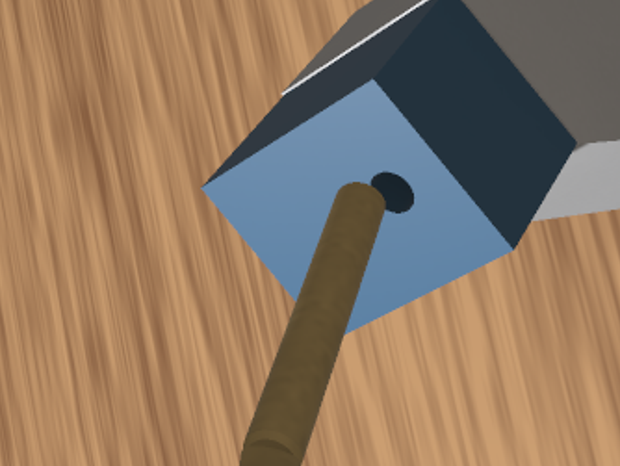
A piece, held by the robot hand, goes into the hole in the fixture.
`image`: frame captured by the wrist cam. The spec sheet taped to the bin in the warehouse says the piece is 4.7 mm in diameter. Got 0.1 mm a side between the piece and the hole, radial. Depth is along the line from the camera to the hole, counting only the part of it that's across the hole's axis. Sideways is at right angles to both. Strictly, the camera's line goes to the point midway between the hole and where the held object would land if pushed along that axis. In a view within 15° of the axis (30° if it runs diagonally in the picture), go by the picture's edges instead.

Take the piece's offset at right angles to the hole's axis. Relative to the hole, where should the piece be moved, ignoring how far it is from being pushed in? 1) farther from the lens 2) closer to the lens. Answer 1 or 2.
1
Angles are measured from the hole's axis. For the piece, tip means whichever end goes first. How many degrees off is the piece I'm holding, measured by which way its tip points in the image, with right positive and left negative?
-11°
